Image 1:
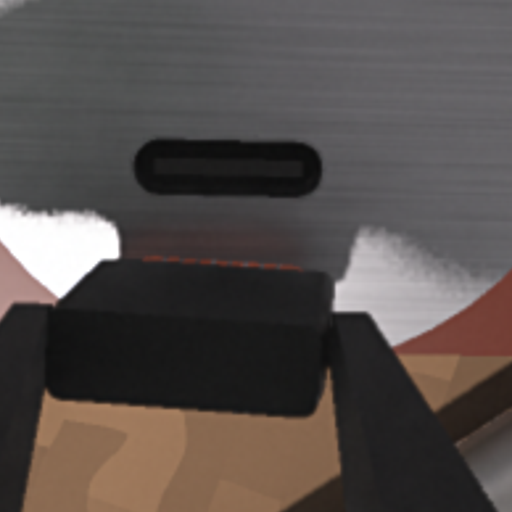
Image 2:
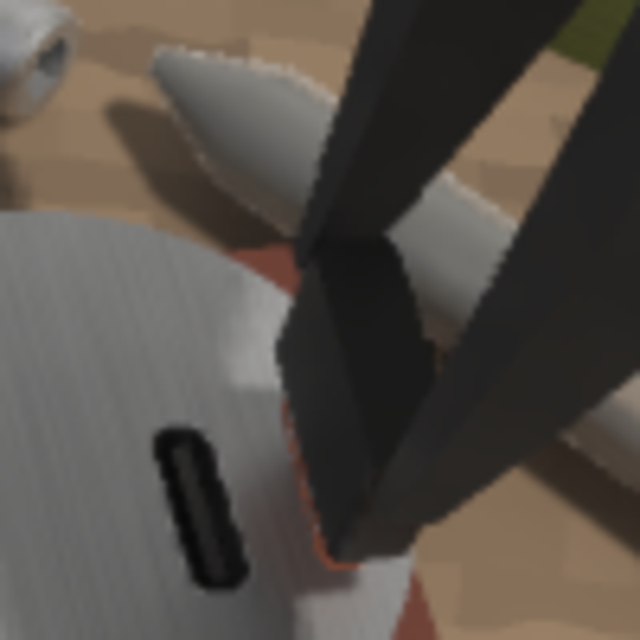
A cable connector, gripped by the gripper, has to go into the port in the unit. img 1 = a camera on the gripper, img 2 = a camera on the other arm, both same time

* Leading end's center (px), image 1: (222, 286)
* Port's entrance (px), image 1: (228, 168)
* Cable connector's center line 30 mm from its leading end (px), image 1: (181, 363)
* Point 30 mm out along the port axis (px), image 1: (234, 215)
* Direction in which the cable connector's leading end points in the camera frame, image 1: [0.07, -0.17, 0.98]
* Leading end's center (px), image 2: (324, 480)
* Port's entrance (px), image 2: (200, 507)
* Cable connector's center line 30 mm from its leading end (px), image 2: (385, 352)
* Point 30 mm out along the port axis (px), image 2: (237, 347)
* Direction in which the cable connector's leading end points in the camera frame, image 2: [-0.04, 0.39, 0.92]
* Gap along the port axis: 0.0030 m
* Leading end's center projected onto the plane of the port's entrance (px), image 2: (320, 495)
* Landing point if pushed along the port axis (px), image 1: (221, 280)
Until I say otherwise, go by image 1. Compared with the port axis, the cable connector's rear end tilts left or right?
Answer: Left
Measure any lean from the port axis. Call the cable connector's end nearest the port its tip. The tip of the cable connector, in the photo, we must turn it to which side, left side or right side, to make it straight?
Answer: left
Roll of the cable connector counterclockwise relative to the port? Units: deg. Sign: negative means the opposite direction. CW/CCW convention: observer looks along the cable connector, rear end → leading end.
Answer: -1
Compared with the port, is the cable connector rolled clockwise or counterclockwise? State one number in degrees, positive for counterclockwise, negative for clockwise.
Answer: -1
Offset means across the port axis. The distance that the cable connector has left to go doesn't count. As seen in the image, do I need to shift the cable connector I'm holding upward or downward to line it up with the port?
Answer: upward
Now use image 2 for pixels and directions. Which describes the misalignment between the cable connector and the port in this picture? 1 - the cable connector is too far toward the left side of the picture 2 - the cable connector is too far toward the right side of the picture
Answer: 2
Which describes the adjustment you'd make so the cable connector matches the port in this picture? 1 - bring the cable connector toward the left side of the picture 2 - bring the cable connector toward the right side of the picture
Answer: 1
